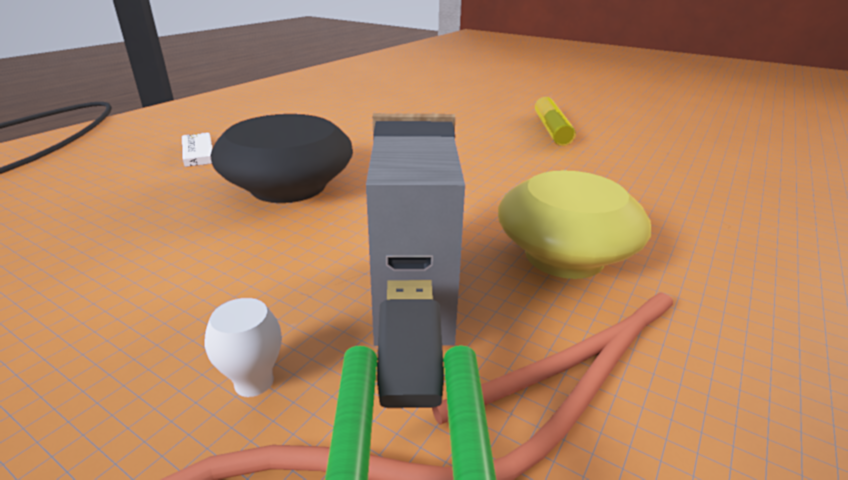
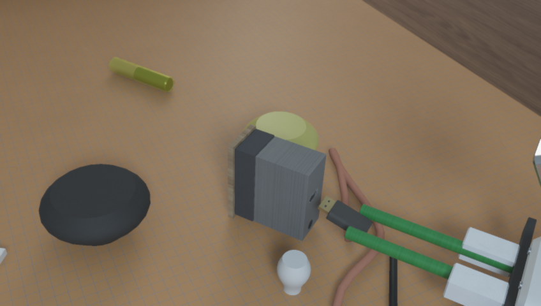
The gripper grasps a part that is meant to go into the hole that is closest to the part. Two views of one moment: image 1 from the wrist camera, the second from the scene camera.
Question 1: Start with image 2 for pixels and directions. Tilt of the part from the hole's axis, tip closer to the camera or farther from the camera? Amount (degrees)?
11° closer
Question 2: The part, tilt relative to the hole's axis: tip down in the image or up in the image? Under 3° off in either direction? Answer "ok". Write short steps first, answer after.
Tip at [321, 202]
30 mm back along its center line: [356, 223]
If it were straight, that would be at [358, 216]
The difference has a component of 7.7 px down in the image
At about 1.37 px/mm, that's 7.7 / 1.37 = 5.6 mm
Its tail end leans asin(5.6 / 30) = 11° that way, so its tip points up in the image
So: up
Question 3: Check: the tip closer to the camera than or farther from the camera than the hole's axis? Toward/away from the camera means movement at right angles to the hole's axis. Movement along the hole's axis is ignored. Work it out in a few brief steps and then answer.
Image 2: tip at [321, 202], hole at [313, 195]
Image 1: tip at [409, 284], hole at [409, 263]
Let g be the gap along the axis, d the offset away from image 2's camera, and s the offset downward in image 2
s ≈ 2.6 mm
In image 2 it looks 7.2 mm out along the axis: 0.96 g + 0.27 d = 7.2
In image 1 it looks 0.0 mm across the axis (right is positive): 0.73 d - 0.68 s = 0.0
Solving: g = 6.8 mm, d = 2.4 mm
So: farther
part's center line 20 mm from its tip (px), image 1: [410, 337]
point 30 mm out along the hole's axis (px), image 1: [409, 323]
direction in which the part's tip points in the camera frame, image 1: [-0.03, -0.72, 0.69]
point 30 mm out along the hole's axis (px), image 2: [350, 209]
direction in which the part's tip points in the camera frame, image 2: [-0.84, -0.51, 0.18]
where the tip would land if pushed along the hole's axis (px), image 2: [313, 199]
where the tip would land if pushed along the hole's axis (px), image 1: [409, 272]
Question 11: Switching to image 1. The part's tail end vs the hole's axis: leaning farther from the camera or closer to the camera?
farther
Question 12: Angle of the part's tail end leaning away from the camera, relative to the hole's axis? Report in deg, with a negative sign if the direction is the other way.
15
